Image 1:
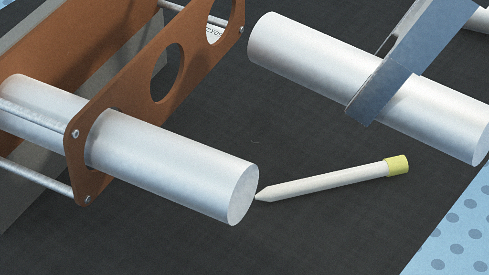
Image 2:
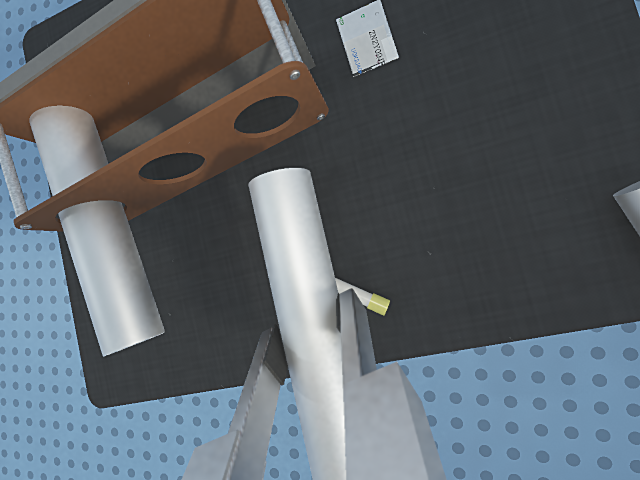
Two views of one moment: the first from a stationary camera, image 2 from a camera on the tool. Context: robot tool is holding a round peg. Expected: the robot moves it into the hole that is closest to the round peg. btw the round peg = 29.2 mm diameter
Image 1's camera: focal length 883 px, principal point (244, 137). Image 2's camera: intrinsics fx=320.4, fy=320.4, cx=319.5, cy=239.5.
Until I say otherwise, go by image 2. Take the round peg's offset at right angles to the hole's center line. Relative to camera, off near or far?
Far
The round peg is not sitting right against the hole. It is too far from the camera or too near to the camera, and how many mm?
Too far from the camera, by 1 mm.
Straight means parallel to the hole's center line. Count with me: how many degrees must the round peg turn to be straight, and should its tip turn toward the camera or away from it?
2 degrees, away from the camera.
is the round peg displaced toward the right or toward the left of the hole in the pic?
toward the left
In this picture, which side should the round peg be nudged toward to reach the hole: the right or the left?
It should be nudged toward the right.
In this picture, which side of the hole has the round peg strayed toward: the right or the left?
It has strayed toward the left.
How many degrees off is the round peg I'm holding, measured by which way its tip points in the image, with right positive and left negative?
9°
